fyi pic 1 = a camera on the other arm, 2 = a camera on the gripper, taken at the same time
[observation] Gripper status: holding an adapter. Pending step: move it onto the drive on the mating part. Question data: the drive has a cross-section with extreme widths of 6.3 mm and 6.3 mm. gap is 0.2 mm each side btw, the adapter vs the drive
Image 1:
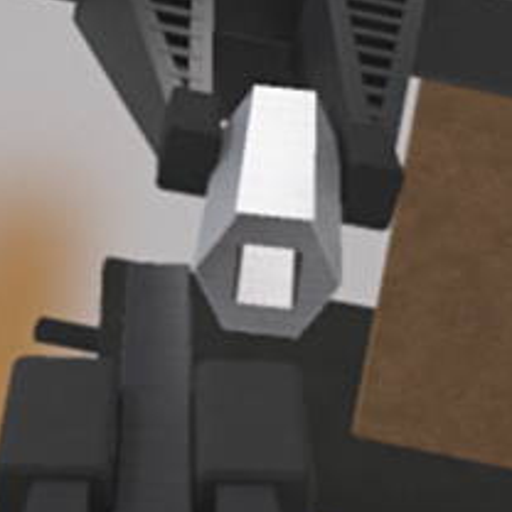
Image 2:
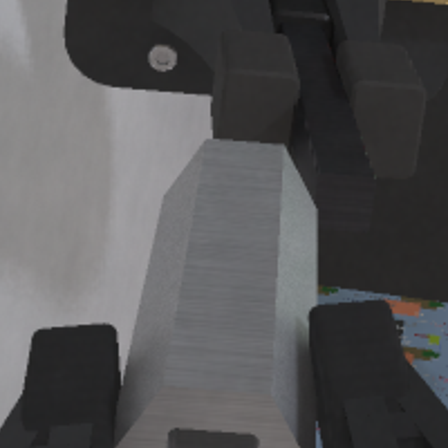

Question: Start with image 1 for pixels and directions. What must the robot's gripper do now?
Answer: Swing the adapter's tail end 5 degrees to the left and 4 degrees nearer to the camera, pivoting on its leading end. Twist it 2 degrees clockwise, as seen from its tail end. Shift the adapter 11 mm to the left. Then push it straight on.
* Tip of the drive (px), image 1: (159, 289)
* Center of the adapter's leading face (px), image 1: (267, 276)
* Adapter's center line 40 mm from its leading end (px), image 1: (278, 145)
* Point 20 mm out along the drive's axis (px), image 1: (161, 204)
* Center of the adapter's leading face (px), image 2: (240, 201)
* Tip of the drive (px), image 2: (343, 203)
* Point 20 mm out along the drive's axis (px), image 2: (370, 294)
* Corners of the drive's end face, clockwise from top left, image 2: (318, 172), (377, 177), (368, 232), (310, 228)
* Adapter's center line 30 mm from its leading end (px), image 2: (221, 370)
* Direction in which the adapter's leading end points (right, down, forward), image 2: [0.00, -0.27, 0.96]
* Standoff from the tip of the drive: 3 mm
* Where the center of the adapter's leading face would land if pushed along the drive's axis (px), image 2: (239, 190)
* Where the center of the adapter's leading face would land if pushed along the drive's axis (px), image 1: (268, 289)
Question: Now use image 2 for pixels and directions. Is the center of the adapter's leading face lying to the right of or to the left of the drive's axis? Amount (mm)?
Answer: Left, 11 mm
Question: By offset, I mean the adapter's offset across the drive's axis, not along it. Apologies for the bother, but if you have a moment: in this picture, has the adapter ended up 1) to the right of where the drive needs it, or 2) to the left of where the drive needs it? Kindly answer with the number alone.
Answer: 2
